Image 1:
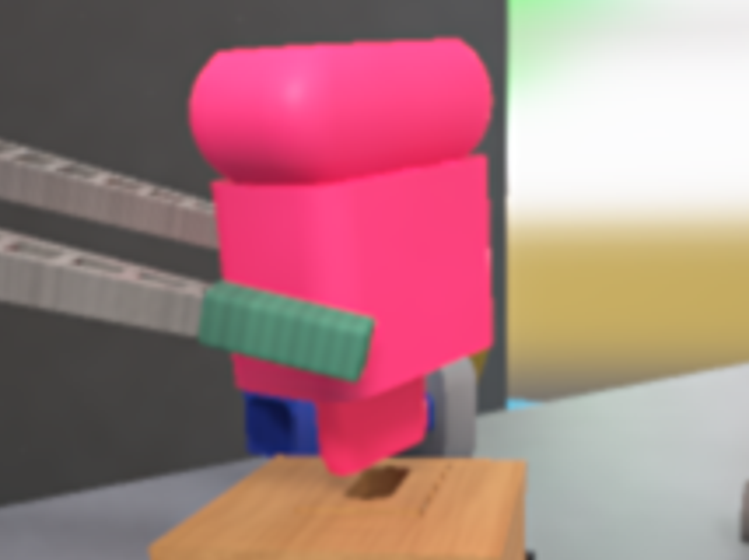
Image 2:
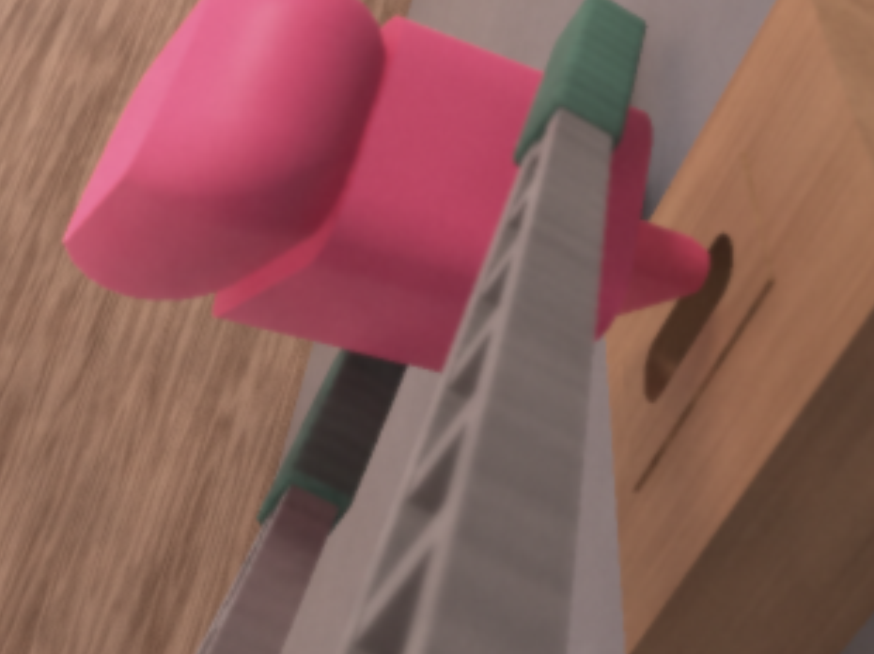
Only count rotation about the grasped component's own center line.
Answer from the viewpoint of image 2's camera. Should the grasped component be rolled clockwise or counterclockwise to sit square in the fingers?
Counterclockwise
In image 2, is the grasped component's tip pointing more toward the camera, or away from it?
Away
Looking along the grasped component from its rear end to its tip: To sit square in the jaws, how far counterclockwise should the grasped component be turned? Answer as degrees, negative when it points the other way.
31
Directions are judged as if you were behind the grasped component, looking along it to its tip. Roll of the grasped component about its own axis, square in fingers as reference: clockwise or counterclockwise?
Clockwise
